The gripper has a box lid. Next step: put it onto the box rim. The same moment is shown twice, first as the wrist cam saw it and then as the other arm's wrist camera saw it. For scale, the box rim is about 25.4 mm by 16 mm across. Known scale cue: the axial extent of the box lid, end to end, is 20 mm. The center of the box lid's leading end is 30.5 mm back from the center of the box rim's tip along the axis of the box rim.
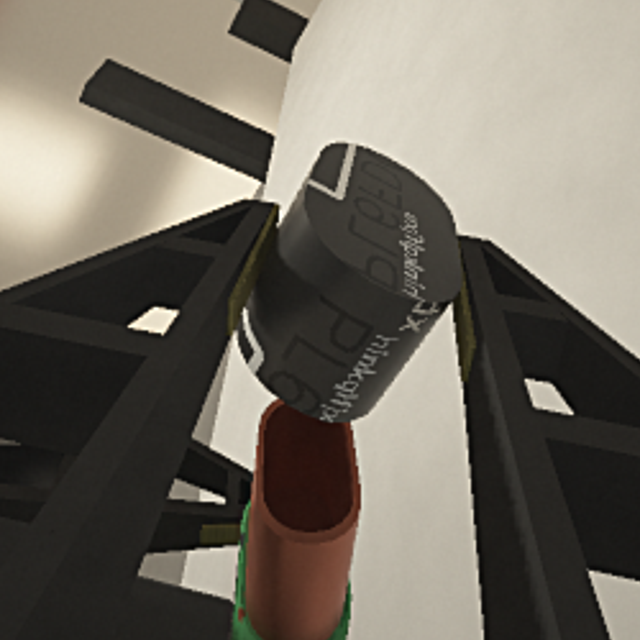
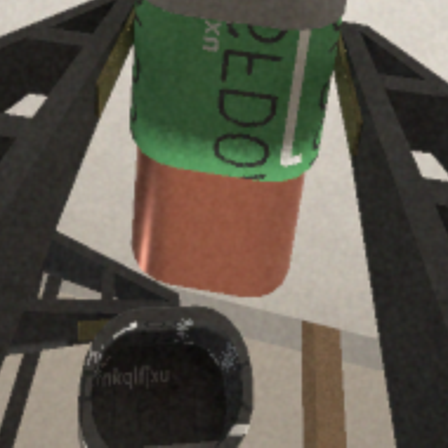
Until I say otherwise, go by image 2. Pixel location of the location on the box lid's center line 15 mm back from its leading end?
(160, 400)
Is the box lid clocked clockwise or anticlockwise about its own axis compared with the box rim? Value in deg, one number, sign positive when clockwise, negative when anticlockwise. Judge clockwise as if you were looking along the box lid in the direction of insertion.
12.7
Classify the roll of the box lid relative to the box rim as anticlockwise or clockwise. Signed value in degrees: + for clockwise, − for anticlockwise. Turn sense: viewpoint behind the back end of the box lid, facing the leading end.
12.7
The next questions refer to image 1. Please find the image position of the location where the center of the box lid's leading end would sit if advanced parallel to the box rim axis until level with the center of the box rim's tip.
(295, 486)
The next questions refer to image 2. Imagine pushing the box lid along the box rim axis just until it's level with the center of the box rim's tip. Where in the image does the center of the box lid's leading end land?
(181, 246)
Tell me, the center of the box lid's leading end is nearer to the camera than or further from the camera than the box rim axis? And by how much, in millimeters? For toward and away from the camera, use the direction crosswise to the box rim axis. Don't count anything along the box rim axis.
nearer, 1.9 mm
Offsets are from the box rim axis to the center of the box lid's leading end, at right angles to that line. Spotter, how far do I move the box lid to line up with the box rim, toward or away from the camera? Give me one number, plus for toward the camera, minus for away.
-1.9 mm
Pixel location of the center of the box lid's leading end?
(168, 382)
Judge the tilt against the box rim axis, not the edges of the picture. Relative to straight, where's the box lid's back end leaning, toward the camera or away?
It's leaning away from the camera.
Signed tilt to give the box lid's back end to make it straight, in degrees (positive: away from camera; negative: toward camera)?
-20.1°
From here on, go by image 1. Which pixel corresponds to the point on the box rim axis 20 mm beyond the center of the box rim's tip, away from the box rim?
(321, 355)
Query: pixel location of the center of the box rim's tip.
(307, 458)
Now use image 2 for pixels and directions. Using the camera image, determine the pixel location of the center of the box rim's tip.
(211, 239)
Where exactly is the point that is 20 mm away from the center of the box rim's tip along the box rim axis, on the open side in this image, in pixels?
(200, 330)
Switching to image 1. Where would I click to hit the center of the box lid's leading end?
(317, 317)
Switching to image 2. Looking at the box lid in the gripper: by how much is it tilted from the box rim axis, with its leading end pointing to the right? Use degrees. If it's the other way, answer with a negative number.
5.6
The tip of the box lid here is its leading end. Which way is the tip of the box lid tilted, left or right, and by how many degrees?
Right, 5.6 degrees
